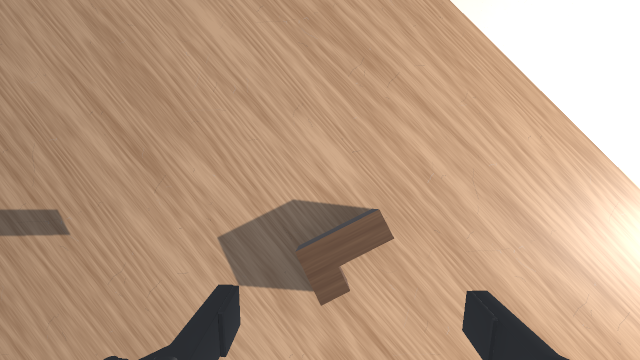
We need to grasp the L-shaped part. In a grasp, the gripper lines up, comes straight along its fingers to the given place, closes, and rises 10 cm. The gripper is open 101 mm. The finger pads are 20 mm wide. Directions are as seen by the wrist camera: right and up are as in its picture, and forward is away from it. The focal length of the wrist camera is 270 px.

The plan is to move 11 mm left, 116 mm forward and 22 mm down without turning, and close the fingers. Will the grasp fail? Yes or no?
No
